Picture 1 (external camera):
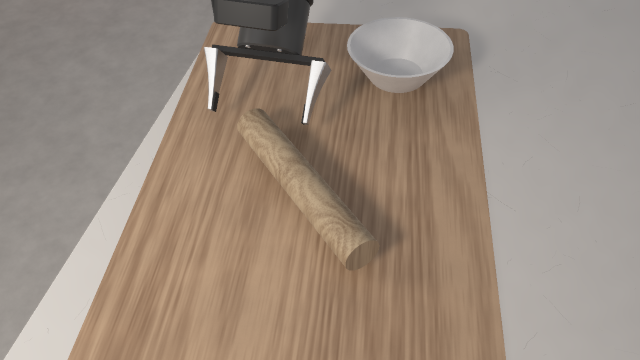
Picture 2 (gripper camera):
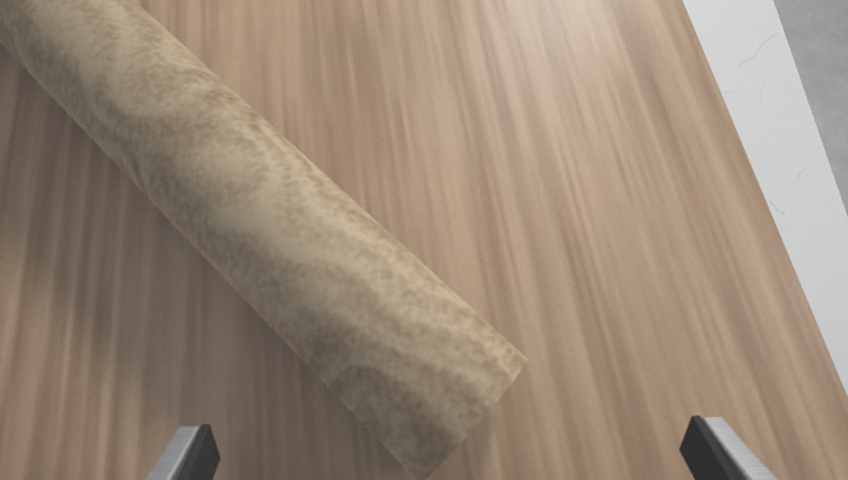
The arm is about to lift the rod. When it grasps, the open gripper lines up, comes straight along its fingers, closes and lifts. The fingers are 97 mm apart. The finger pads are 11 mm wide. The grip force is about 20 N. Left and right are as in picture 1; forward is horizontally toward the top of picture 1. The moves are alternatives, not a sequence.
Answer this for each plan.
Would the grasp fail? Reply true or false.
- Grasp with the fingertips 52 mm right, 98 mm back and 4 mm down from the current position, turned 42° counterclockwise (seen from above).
false
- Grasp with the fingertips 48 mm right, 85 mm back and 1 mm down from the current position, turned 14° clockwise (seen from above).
true
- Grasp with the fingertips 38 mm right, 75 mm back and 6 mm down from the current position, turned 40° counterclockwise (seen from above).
false
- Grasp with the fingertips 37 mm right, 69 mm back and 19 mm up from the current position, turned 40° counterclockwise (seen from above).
true
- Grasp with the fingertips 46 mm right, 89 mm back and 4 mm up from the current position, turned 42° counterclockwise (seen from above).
false
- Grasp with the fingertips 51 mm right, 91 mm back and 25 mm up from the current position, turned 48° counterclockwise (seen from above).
true
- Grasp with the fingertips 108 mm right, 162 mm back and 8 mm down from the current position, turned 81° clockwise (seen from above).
true
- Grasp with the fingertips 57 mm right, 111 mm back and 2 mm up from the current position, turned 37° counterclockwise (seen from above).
false
